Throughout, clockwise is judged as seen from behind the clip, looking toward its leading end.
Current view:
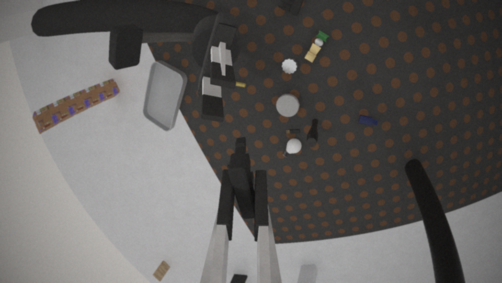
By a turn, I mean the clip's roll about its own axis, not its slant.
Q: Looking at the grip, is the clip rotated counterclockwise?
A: yes
